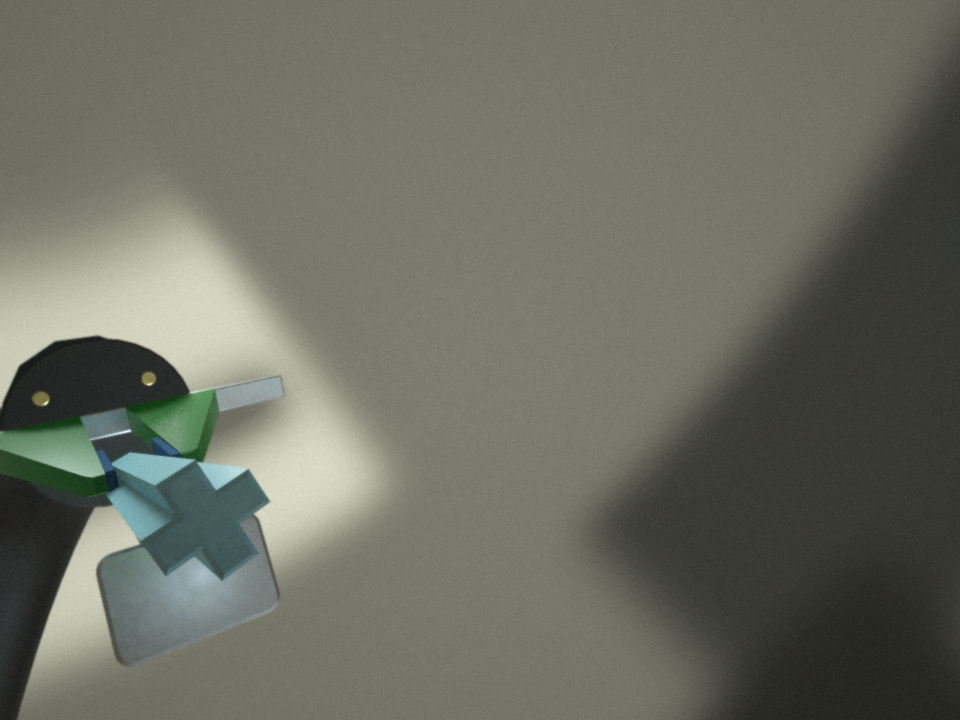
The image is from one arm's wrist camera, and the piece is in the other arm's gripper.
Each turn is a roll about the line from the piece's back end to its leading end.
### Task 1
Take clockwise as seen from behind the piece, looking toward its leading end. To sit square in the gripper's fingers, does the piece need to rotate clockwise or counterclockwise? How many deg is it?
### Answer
counterclockwise, 20 degrees

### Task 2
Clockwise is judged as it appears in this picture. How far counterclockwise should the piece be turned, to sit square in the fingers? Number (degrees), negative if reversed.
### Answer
-20
